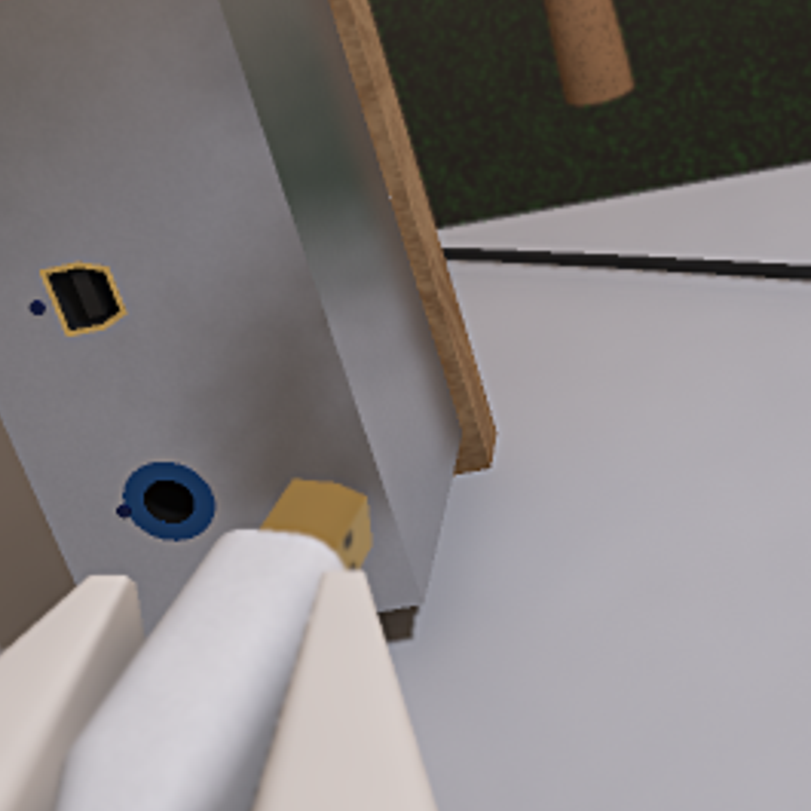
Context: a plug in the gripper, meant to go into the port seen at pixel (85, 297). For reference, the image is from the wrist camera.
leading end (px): [334, 515]
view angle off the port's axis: 33°
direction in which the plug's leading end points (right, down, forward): [0.19, -0.41, 0.89]

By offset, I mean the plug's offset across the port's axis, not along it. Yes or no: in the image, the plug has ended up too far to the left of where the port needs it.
No

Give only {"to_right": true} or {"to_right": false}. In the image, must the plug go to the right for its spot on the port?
{"to_right": false}

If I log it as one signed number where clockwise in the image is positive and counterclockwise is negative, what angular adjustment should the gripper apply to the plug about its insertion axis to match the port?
-12°

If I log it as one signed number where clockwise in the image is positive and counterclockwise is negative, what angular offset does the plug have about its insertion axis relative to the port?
12°

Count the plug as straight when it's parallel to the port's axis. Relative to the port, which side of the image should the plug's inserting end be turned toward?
Left

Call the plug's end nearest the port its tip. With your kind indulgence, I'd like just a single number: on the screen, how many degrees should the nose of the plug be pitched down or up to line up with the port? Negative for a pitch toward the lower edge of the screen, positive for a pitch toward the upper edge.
-2°

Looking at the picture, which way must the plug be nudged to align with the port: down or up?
Up
